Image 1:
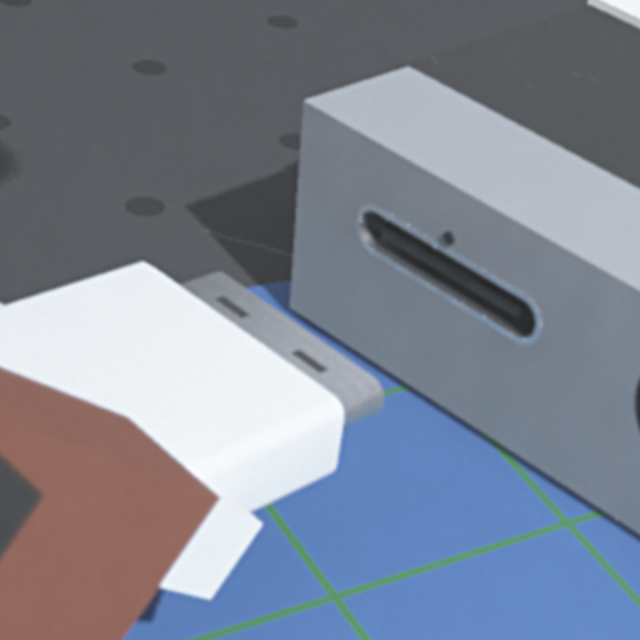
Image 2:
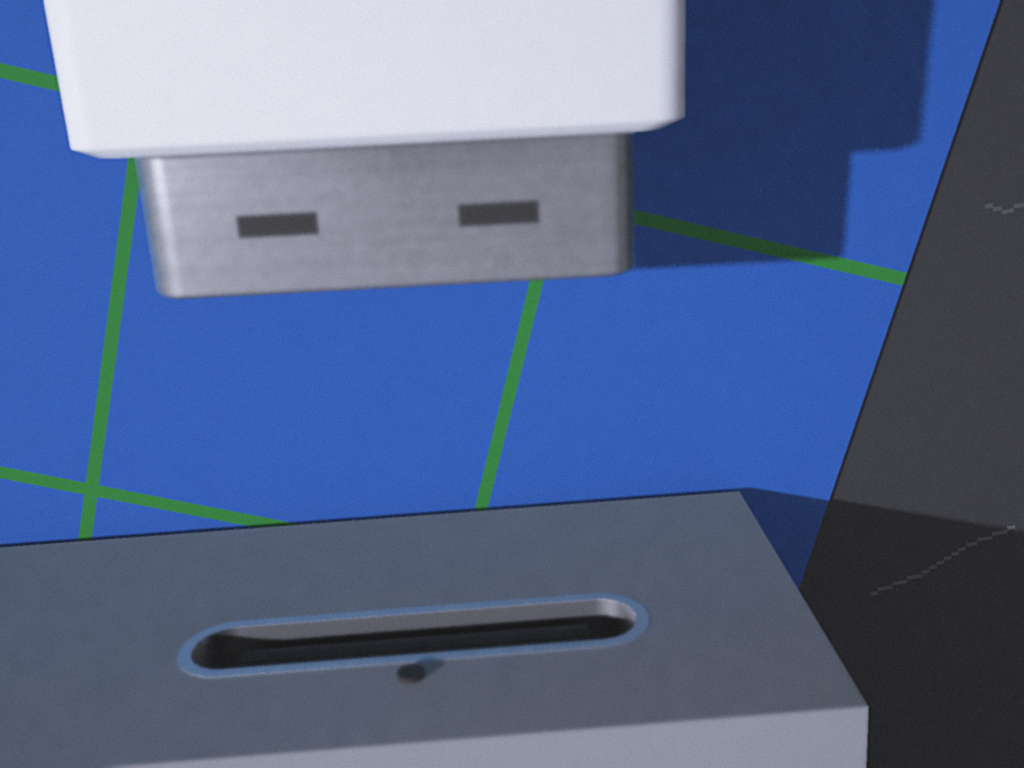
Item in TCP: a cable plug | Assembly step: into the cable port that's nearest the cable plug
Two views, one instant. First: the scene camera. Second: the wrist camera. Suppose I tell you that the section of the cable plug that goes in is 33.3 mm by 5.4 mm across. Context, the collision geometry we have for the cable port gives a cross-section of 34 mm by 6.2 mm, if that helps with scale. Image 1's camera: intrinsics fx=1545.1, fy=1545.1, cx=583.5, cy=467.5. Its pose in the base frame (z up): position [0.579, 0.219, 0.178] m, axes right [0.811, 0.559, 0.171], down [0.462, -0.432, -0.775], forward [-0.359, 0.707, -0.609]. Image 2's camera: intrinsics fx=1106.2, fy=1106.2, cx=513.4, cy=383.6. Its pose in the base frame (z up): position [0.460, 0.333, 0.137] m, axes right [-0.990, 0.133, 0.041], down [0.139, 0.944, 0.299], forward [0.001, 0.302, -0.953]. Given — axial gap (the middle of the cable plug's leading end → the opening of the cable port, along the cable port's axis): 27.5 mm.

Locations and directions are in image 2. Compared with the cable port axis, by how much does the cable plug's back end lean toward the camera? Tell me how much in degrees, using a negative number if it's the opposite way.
2.7
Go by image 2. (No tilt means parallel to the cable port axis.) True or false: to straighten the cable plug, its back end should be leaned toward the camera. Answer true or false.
false
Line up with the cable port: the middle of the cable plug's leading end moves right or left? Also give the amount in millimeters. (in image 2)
1 mm left
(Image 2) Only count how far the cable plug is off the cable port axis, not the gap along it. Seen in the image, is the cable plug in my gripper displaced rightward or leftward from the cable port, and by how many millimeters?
Rightward, 1 mm
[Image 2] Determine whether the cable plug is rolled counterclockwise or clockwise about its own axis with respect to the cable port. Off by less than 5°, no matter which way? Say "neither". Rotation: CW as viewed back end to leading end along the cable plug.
neither
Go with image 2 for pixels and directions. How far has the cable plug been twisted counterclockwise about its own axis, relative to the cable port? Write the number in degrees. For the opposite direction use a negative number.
-1.0
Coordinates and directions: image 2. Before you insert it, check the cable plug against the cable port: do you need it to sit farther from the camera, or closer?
Closer
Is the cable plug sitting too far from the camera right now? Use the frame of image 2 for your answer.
Yes
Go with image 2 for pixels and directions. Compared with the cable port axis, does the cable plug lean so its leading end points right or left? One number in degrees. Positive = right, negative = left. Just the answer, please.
-0.6
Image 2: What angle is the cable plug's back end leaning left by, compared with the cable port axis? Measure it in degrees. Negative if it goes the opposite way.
-0.6
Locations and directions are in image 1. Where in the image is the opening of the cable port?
(445, 273)
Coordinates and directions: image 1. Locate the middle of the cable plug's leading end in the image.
(295, 340)
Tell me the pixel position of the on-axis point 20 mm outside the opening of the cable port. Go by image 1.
(344, 319)
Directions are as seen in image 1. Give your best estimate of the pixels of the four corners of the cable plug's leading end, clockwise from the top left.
(215, 265), (386, 384), (380, 418), (212, 299)
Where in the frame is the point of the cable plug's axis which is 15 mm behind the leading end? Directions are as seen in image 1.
(205, 376)
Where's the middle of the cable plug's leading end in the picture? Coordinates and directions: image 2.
(397, 278)
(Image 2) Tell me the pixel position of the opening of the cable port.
(414, 633)
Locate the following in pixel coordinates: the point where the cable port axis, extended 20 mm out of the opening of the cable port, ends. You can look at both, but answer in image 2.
(389, 385)
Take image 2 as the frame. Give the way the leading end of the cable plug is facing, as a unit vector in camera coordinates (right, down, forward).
[0.05, 0.94, 0.34]
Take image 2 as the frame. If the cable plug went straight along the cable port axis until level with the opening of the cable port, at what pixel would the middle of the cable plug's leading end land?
(431, 626)
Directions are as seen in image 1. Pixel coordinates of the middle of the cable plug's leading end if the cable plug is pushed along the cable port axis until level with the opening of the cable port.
(438, 274)
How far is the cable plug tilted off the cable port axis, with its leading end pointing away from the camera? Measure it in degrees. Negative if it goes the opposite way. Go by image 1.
1.2
